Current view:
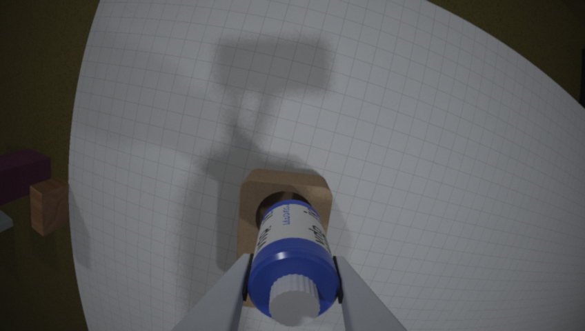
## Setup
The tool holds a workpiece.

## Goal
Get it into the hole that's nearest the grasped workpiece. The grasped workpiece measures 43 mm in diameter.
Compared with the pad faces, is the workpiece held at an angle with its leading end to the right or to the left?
left
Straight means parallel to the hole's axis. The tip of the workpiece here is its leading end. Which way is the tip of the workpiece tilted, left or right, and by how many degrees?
Left, 2 degrees
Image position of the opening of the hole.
[285, 219]
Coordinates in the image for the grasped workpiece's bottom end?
[291, 227]
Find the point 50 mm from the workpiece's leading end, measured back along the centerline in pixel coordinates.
[292, 264]
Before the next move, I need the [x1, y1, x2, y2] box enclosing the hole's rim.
[255, 191, 315, 246]
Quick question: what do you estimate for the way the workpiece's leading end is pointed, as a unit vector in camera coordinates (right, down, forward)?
[-0.02, -0.18, 0.98]
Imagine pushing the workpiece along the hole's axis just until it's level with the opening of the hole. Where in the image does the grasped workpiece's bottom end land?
[291, 219]
